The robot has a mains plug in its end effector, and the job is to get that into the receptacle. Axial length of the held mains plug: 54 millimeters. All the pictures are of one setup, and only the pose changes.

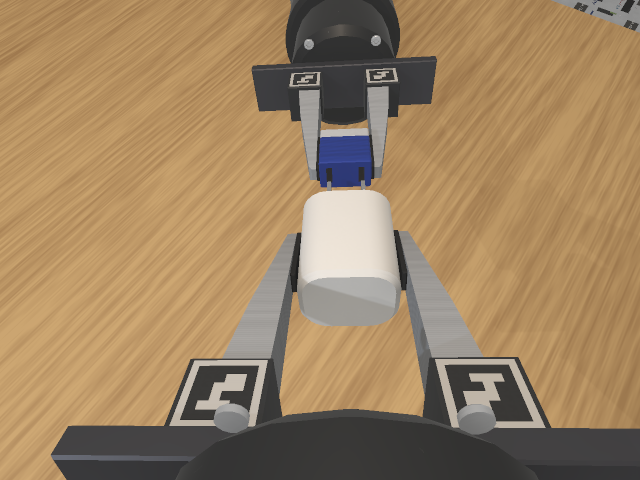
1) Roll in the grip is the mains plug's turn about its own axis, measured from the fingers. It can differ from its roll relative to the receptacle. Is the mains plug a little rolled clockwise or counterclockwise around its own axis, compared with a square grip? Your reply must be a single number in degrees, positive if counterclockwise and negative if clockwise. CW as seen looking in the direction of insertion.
0.0

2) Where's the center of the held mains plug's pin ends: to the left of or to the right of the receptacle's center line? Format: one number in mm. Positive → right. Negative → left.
+0.2

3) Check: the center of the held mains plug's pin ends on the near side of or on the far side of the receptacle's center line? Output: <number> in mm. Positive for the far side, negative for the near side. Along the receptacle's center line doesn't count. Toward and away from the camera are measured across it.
+0.1

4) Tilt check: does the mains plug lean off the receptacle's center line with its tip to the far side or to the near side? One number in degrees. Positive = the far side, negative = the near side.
+0.1

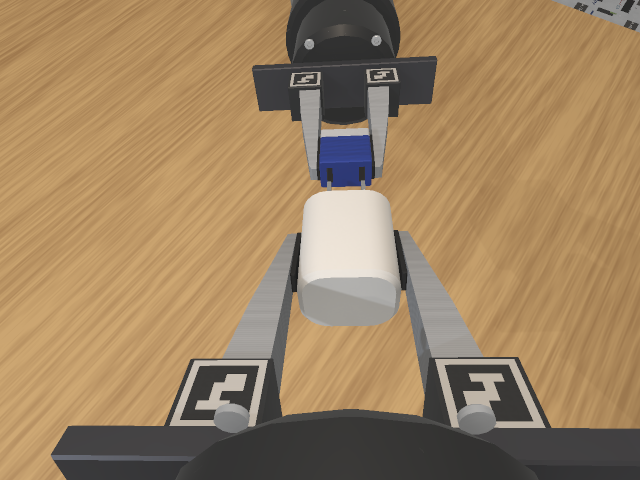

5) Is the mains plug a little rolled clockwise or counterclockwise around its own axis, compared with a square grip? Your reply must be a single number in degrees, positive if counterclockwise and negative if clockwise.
0.0

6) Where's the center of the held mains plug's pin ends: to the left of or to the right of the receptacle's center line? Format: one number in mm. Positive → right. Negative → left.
0.0

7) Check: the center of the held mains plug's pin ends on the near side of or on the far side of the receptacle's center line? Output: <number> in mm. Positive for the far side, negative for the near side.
0.0

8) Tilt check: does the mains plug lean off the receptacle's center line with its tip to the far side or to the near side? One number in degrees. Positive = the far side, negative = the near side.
0.0

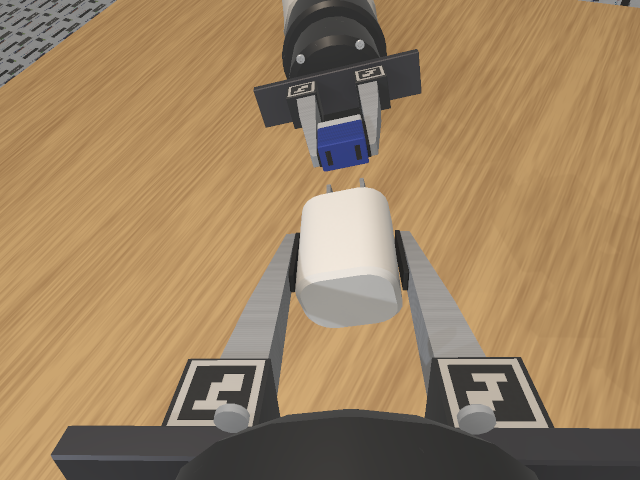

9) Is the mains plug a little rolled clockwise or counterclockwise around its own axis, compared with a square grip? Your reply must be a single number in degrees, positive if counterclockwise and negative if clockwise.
+11.6

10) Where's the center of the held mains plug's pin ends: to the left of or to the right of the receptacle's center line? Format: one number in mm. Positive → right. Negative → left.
-0.1

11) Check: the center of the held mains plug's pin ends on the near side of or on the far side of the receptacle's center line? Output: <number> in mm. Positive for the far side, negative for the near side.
-0.4

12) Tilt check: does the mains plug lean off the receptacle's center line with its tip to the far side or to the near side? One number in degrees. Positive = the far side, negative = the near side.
-5.5

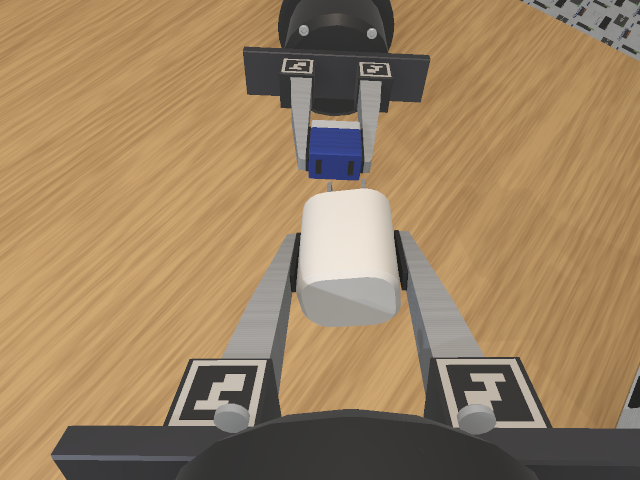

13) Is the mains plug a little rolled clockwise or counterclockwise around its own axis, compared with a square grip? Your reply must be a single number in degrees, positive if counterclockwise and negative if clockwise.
+5.6

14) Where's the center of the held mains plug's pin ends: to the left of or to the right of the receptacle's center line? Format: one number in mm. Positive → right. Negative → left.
+4.7

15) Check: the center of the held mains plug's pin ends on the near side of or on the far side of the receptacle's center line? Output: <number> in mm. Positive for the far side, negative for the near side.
+2.5

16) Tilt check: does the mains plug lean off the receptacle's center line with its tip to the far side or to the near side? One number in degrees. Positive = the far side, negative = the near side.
+0.6
